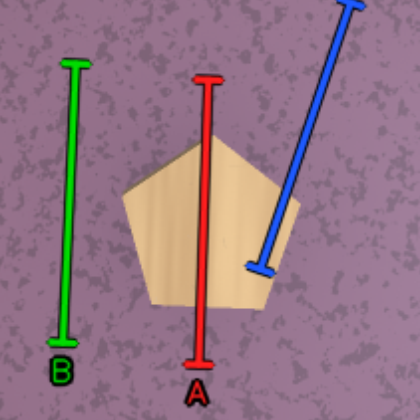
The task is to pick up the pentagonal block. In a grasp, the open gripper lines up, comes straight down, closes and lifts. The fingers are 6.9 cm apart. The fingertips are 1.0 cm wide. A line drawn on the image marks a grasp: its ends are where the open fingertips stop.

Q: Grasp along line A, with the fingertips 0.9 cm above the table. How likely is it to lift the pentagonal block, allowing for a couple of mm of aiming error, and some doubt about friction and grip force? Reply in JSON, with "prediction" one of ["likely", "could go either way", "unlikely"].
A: {"prediction": "likely"}
